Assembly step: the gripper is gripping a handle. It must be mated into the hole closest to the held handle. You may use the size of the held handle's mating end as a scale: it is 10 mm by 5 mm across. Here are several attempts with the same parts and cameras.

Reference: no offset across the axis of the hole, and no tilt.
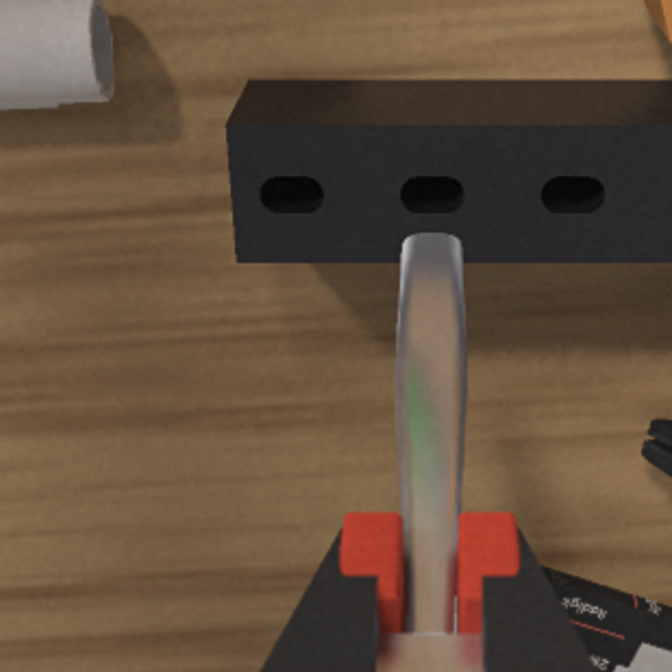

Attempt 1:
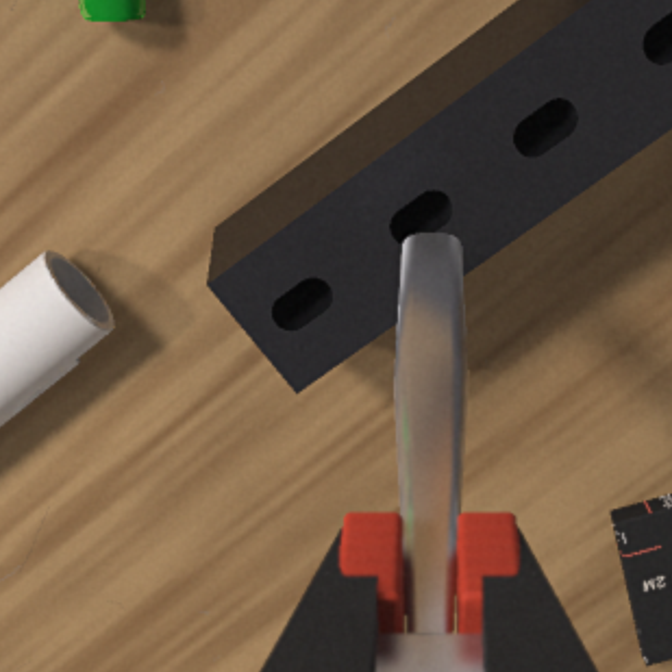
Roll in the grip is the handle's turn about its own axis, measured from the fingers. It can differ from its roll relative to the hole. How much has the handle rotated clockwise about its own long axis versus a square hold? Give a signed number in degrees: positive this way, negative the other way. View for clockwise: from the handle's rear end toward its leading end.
0
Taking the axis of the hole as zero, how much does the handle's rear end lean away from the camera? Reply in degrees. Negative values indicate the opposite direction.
0
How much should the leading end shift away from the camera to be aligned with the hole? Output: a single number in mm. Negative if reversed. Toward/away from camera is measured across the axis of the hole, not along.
-2
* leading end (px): (432, 241)
